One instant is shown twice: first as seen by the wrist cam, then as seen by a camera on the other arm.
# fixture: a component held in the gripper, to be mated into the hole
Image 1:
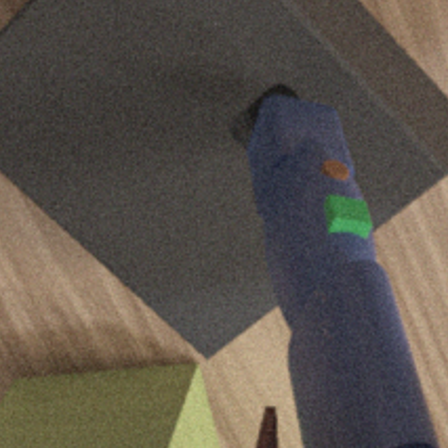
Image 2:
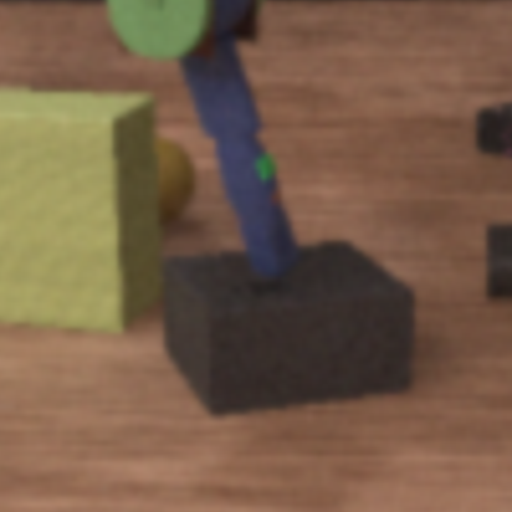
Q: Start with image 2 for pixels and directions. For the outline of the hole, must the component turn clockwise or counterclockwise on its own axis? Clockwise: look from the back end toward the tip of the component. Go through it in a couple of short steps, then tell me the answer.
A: Across its tip, its midline runs from (269, 276) to (288, 260)
Matched to the hole, that would run from (265, 274) to (292, 262)
So it's rolled about 29° counterclockwise
So: clockwise

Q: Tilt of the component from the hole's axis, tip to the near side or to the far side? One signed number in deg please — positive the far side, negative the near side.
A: 8

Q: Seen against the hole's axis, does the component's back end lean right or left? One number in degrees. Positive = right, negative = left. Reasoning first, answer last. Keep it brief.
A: Tip at (279, 268)
30 mm back along its center line: (230, 122)
If it were straight, that would be at (278, 108)
The difference has a component of 48.3 px left
At about 5.62 px/mm, that's 48.3 / 5.62 = 8.6 mm
Its back end leans asin(8.6 / 30) = 17° that way, so its tip points right
So: -17

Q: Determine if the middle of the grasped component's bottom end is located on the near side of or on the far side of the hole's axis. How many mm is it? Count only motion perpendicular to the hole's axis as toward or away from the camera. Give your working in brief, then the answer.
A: Image 2: tip at (279, 268), hole at (269, 287)
Image 1: tip at (289, 123), hole at (279, 131)
Let g be the gap along the axis, d the offset away from image 2's camera, and s the offset to the right in image 2
s ≈ 1.8 mm
In image 2 it looks 3.6 mm out along the axis: 0.95 g + 0.32 d = 3.6
In image 1 it looks 0.6 mm across the axis (right is positive): -0.72 d - 0.69 s = 0.6
Solving: g = 4.7 mm, d = -2.6 mm
So: near side, 2.6 mm

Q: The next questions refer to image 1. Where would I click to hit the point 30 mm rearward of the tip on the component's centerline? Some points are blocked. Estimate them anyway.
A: (341, 342)

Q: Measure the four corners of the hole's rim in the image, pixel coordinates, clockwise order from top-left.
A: (223, 127), (280, 77), (336, 135), (279, 182)

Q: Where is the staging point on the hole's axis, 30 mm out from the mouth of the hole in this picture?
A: (228, 278)

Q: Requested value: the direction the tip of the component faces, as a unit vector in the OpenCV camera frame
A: [-0.17, -0.62, 0.76]

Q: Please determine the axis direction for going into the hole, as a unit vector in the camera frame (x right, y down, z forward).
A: [0.09, -0.46, 0.89]

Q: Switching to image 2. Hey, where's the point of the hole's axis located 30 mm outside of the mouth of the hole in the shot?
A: (268, 131)

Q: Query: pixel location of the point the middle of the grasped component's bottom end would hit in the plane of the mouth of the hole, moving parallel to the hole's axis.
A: (279, 292)

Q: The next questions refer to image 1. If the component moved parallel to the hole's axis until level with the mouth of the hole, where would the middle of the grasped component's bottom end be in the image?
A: (295, 106)

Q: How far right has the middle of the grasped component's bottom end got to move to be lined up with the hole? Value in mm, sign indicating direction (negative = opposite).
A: -0.6

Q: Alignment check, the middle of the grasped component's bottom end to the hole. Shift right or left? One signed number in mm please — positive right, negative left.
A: -0.6
